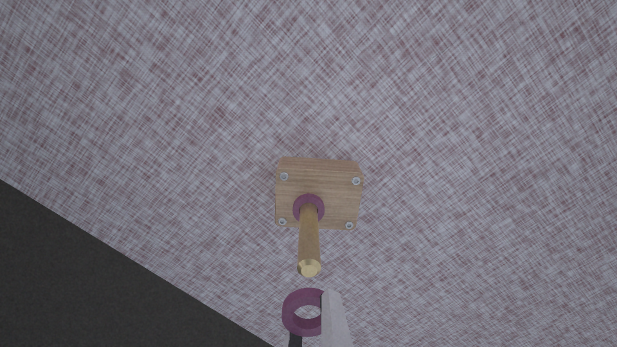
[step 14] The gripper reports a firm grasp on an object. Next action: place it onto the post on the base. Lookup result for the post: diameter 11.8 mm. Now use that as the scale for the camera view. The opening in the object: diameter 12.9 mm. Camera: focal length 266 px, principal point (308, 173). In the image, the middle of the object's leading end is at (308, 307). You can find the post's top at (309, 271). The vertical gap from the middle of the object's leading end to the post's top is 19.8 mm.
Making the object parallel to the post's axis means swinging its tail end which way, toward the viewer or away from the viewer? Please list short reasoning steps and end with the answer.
If it were straight, the object would be seen about 50° from end-on
It's seen about 48° from end-on
Its tail end leans 50 - 48 = 2° toward the viewer, so its leading end points away from the viewer
So: away

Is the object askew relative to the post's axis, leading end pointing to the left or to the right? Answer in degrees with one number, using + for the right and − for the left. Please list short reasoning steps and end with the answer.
Leading end at (308, 307)
10 mm back along its center line: (309, 329)
If it were straight, that would be at (308, 329)
The difference has a component of 0.8 px to the right
At about 2.63 px/mm, that's 0.8 / 2.63 = 0.3 mm
Its tail end leans asin(0.3 / 10) = 2° that way, so its leading end points to the left
So: -2

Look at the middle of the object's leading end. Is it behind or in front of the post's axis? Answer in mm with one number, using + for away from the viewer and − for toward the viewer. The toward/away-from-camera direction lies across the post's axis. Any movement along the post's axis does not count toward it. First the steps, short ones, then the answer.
Leading end at (308, 307), post at (309, 271)
Gap along the axis ≈ 19.8 mm
Pushed straight on, it lands at (308, 272)
Its miss has a component of 0.9 px away from the viewer
Scale that way ≈ 1.59 px/mm
Offset = 0.9 / 1.59 = 0.6 mm
So: 0.6
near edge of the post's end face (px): (309, 264)
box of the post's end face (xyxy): [301, 264, 317, 277]
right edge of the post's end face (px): (317, 271)
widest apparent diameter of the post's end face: 16 px
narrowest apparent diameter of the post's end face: 12 px
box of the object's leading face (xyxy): [282, 287, 334, 326]
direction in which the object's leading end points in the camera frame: [-0.03, -0.36, 0.93]
